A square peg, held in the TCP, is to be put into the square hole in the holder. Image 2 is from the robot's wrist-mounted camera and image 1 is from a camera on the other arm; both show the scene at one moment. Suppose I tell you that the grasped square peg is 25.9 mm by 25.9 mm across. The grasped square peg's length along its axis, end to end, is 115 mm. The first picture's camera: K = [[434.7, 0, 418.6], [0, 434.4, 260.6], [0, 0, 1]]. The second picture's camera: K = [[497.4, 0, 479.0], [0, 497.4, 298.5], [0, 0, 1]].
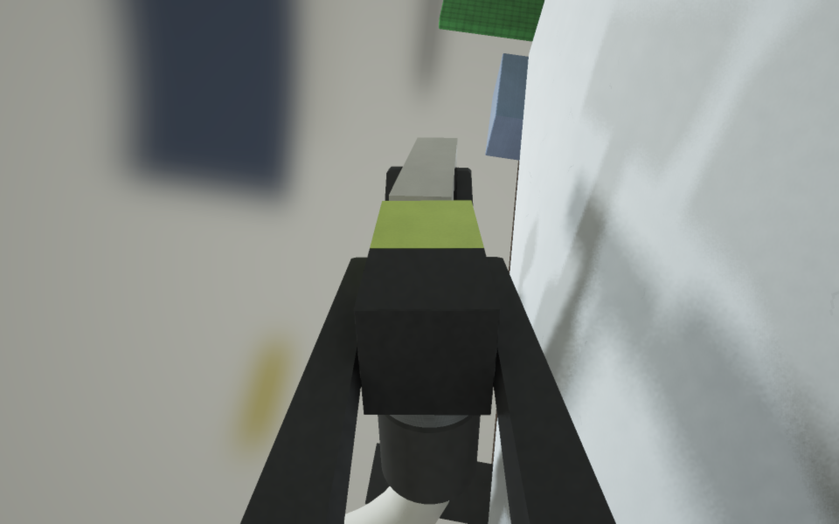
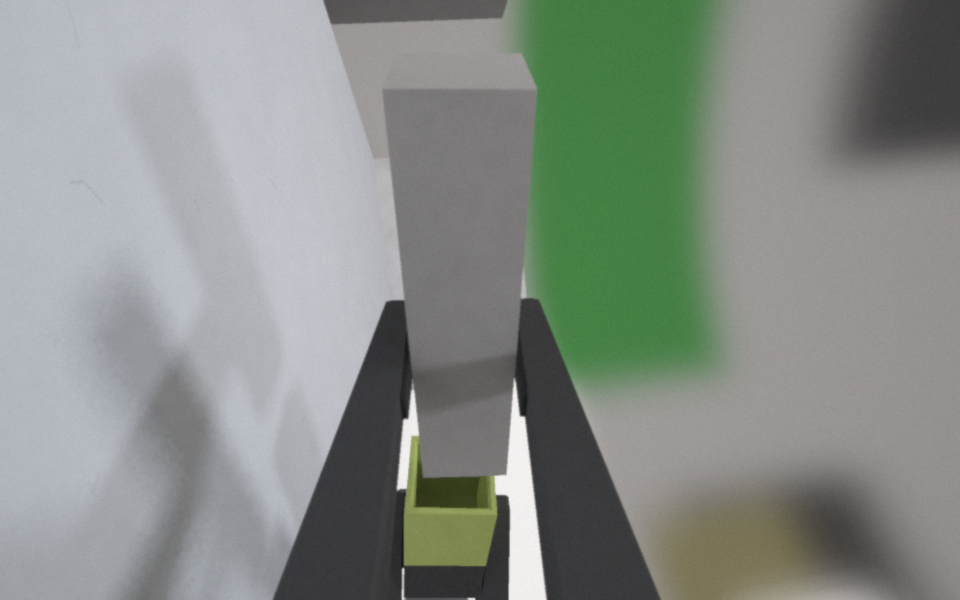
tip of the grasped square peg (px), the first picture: [420, 225]
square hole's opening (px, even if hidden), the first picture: [426, 241]
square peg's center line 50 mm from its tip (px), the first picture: [429, 188]
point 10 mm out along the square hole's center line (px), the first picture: [426, 230]
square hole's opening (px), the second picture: [451, 472]
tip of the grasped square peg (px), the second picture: [464, 441]
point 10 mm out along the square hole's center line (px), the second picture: [453, 456]
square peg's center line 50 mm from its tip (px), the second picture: [463, 327]
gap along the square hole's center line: 24.4 mm
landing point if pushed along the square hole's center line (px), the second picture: [459, 482]
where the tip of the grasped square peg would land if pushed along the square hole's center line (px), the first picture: [419, 250]
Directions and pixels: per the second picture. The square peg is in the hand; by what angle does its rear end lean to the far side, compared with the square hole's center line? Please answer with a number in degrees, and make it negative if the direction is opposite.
-1
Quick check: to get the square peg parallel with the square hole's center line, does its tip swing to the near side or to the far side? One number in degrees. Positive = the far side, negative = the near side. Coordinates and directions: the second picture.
-1
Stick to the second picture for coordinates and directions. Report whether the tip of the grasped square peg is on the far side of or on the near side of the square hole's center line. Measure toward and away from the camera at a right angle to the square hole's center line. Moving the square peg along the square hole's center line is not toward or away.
near side
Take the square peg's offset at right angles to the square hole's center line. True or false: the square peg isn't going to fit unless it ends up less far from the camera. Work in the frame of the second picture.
False
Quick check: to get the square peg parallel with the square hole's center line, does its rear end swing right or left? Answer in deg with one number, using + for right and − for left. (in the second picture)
5
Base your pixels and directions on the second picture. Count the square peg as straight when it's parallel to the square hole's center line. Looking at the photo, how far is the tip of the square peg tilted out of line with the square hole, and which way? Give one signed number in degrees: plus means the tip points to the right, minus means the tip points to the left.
5°
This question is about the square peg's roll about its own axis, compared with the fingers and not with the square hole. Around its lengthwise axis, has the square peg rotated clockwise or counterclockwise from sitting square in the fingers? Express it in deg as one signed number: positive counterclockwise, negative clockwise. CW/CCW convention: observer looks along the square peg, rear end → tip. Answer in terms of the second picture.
0
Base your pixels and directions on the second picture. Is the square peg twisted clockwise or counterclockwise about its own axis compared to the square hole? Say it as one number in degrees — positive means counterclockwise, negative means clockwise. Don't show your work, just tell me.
0
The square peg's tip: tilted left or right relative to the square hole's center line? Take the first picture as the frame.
left
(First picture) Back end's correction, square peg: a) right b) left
b
